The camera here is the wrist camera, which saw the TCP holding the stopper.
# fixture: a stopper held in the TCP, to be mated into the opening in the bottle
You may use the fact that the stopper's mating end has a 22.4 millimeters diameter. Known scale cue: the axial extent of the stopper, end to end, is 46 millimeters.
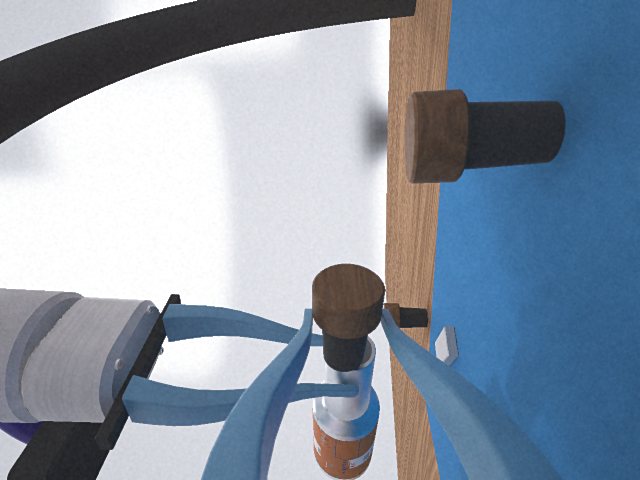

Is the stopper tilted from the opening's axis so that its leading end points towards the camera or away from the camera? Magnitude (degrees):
0°
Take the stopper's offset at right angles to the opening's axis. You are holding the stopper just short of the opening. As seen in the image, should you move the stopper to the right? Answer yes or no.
Yes
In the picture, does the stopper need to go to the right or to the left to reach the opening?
It needs to go to the right.
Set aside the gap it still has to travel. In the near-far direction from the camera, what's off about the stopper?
It's too near the camera.
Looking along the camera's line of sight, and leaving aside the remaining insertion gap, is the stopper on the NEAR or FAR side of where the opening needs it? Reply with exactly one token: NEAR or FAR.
NEAR
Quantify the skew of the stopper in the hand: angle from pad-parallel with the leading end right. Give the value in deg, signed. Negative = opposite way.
-1
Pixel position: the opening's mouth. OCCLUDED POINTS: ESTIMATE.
[350, 348]
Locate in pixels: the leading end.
[343, 354]
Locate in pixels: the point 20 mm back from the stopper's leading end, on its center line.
[345, 326]
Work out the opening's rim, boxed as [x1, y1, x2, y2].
[328, 331, 372, 366]
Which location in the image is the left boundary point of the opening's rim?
[328, 346]
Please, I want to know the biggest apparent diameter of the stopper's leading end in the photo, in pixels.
40
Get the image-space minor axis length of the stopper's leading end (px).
34
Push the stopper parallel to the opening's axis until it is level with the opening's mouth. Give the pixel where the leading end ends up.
[342, 360]
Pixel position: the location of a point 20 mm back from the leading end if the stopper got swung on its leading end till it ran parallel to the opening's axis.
[344, 326]
